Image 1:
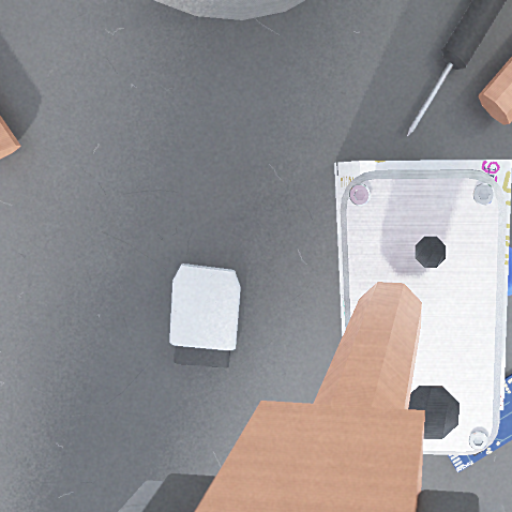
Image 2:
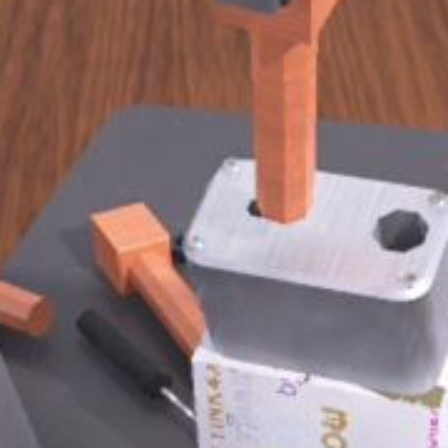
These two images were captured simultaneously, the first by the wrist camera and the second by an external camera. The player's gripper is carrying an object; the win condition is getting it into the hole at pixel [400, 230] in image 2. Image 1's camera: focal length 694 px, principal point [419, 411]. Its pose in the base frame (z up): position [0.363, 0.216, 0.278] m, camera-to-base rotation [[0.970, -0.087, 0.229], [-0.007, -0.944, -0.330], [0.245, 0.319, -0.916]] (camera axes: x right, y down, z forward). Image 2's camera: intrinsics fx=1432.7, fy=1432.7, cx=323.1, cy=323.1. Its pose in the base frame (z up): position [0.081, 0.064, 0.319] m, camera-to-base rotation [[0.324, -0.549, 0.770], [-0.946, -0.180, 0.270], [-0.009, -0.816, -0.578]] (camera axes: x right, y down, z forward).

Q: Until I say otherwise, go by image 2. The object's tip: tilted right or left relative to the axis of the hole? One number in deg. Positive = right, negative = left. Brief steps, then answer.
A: Tip at [284, 203]
50 mm back along its center line: [284, 68]
If it were straight, that would be at [256, 67]
The difference has a component of 26.9 px right
At about 4.11 px/mm, that's 26.9 / 4.11 = 6.5 mm
Its back end leans asin(6.5 / 50) = 7° that way, so its tip points left
Answer: -7

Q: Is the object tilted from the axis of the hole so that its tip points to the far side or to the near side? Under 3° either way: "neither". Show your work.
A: Tip at [284, 203]
50 mm back along its center line: [284, 68]
If it were straight, that would be at [256, 67]
The difference has a component of 3.6 px to the near side
At about 2.84 px/mm, that's 3.6 / 2.84 = 1.3 mm
Its back end leans asin(1.3 / 50) = 1° that way, so its tip points to the far side
Answer: neither

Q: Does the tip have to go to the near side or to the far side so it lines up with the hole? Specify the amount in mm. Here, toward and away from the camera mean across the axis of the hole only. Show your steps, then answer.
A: Image 2: tip at [284, 203], hole at [400, 230]
Image 1: tip at [390, 313], hole at [430, 412]
Let g be the gap along the axis, d the offset away from image 2's camera, and s the offset to the right in image 2
s ≈ -30.1 mm
In image 2 it looks 11.1 mm out along the axis: 0.65 g + 0.76 d + 0.04 s = 11.1
In image 1 it looks -20.6 mm out along the axis: 0.34 g - 0.55 d + 0.76 s = -20.6
Solving: g = 13.8 mm, d = 4.4 mm
Answer: near side, 4.4 mm
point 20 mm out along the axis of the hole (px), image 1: [424, 440]
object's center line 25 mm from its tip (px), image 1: [378, 353]
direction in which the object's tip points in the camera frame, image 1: [0.05, -0.45, 0.89]
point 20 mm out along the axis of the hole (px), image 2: [395, 182]
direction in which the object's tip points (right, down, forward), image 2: [-0.02, 0.59, 0.81]
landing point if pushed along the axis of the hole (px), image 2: [291, 236]
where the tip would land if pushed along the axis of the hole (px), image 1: [397, 301]

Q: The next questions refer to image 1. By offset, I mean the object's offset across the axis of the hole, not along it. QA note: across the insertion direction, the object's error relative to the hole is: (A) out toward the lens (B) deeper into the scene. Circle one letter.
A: A

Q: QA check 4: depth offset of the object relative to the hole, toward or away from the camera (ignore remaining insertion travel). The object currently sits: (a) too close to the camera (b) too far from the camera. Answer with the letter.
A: a
